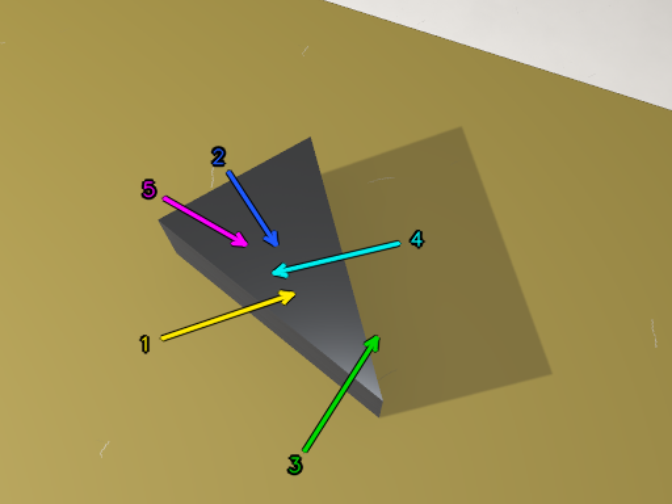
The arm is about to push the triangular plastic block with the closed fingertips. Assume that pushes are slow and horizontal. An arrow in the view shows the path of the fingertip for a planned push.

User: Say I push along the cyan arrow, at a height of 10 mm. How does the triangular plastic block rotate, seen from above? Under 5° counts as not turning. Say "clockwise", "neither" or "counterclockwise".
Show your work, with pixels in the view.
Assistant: The push goes from (398, 243) to (274, 272).
In the view, it goes mostly left.
The center of mass is at (284, 262). Projected to the push's height, it's at (286, 269).
The push's line passes through the center of mass.
Pushing left, through the center of mass, slides it with almost no turn.
Answer: neither
